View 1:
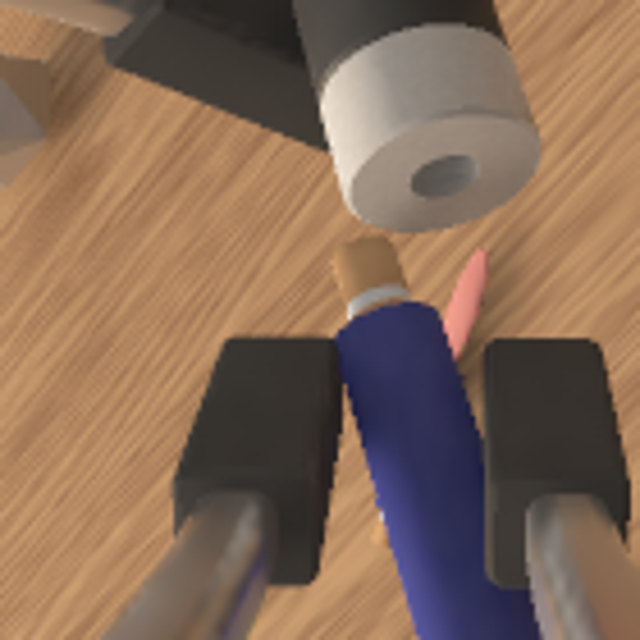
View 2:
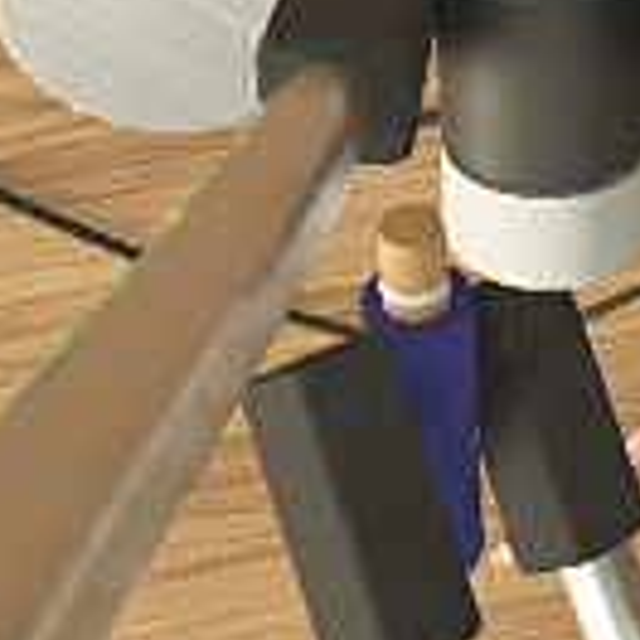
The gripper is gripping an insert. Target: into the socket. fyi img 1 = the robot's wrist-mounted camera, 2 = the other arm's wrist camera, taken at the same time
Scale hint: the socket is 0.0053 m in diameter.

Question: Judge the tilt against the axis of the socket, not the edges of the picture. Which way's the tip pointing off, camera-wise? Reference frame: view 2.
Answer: Toward the camera.
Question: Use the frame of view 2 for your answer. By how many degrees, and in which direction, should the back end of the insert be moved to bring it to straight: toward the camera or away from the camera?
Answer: 3°, toward the camera
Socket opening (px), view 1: [445, 177]
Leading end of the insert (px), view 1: [362, 252]
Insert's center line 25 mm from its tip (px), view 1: [456, 554]
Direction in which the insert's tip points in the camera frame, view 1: [-0.30, -0.84, 0.45]
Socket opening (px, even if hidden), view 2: [550, 222]
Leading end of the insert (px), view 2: [411, 224]
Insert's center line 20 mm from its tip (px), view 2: [424, 419]
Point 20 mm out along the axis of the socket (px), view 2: [552, 426]
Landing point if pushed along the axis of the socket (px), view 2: [411, 222]
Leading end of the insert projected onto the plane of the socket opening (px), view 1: [362, 249]
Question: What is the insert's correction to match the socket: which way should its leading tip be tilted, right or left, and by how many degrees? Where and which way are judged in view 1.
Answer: Right, 2 degrees
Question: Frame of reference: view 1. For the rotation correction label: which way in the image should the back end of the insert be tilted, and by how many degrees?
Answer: Left, 2°
